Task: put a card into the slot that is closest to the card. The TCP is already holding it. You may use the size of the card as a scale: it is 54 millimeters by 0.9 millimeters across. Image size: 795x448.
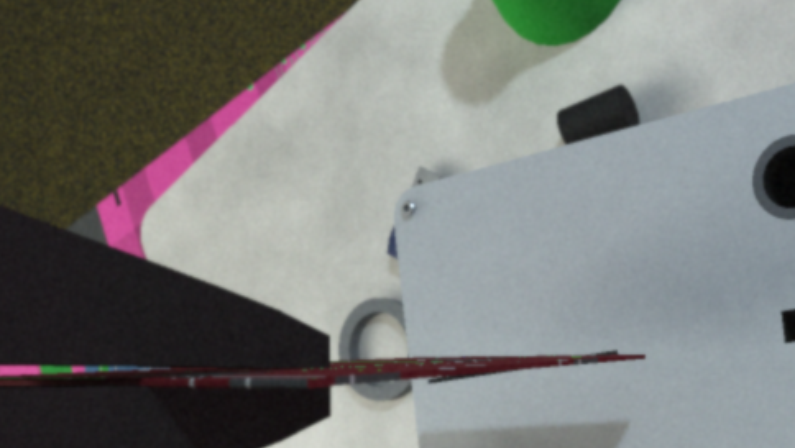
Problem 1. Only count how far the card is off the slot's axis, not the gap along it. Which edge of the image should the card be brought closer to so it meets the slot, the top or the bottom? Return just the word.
bottom

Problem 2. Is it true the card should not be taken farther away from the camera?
No

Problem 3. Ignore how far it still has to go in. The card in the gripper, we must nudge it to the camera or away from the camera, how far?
Away from the camera, 13.1 mm.

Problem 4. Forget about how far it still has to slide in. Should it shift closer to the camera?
No

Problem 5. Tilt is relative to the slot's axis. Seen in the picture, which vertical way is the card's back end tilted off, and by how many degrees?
Down, 3.0°

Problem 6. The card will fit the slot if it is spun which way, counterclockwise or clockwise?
counterclockwise

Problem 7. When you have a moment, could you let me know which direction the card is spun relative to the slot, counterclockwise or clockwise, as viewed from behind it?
Clockwise

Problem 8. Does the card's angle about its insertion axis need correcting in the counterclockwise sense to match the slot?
Yes.

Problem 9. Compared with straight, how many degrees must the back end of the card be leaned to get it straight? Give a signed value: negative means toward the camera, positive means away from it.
+3.8°

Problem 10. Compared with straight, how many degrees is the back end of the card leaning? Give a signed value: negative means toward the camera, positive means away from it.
-3.8°
